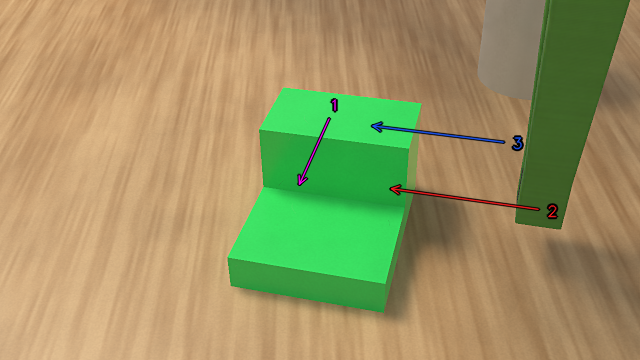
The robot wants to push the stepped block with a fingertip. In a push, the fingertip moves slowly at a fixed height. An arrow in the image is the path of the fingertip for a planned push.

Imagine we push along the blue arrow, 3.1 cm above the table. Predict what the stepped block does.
It slides, and turns counterclockwise by about 20° (seen from above).
